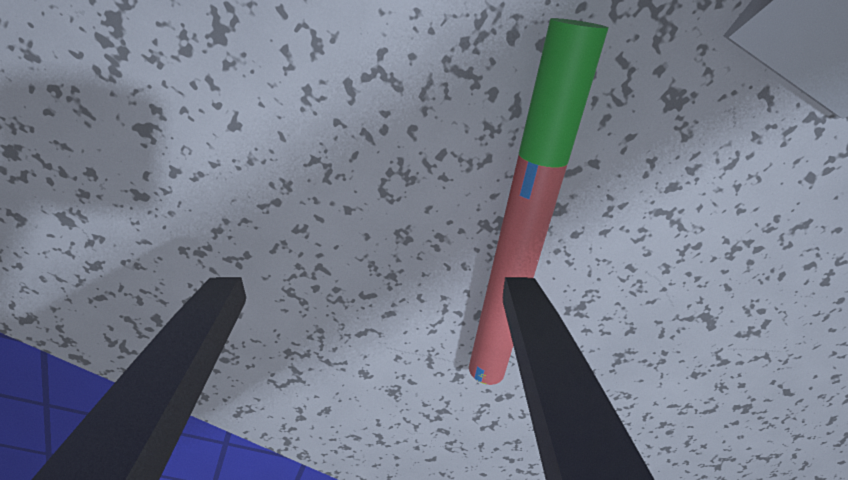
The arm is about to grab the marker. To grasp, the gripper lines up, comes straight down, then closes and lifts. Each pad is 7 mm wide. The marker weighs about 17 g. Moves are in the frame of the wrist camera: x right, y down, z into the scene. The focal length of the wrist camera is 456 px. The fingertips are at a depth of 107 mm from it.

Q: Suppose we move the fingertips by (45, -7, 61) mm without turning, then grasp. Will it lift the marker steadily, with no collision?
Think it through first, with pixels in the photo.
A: Open fingertips: (431, 249) and (596, 250)
Their height above the table: 7 mm
Way in: clear.
The fingers overlap it by 9 mm from their tips.
Width at the pads: 16 mm
Once gripped, the pads press on it about 5° from head-on.
Weight: about 17 g
Center of mass: (522, 234), 7 mm horizontally from the middle of where it's gripped
The pads can hold that.
Answer: Yes
